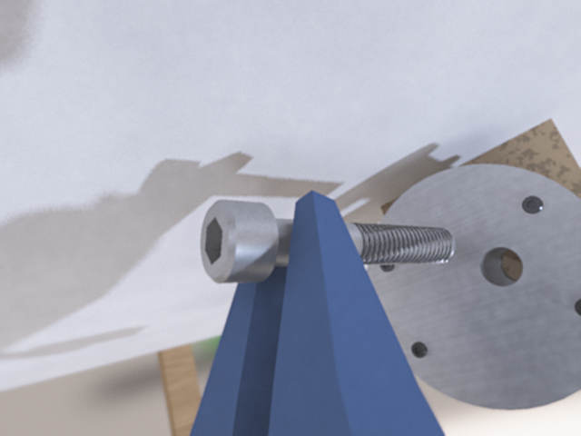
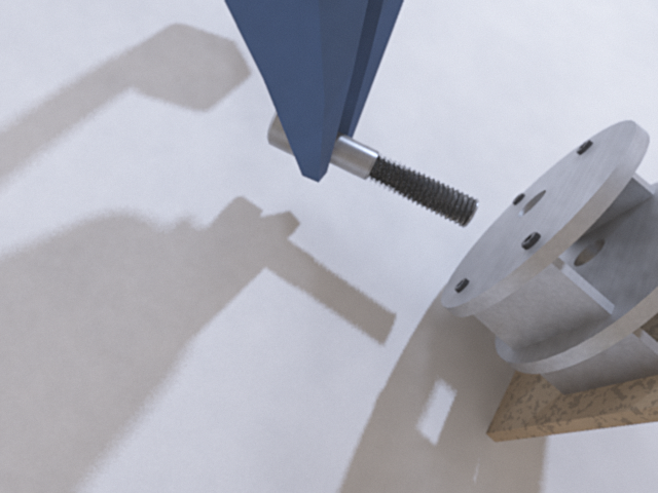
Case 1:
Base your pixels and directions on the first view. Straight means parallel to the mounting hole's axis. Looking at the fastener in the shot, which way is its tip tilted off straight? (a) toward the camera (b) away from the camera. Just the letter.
a

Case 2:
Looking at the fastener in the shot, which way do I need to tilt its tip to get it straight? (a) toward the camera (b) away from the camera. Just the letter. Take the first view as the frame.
b

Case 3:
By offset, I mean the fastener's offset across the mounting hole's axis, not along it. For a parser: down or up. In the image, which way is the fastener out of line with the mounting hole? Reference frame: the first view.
up

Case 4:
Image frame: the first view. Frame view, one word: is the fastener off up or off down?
up

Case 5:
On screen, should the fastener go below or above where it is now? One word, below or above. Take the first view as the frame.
below

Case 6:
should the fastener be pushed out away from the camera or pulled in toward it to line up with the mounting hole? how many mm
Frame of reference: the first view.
pulled in toward the camera, 12 mm

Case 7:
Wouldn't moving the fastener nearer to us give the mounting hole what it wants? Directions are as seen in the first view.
Yes

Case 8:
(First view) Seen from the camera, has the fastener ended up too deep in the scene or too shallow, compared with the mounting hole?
Too deep
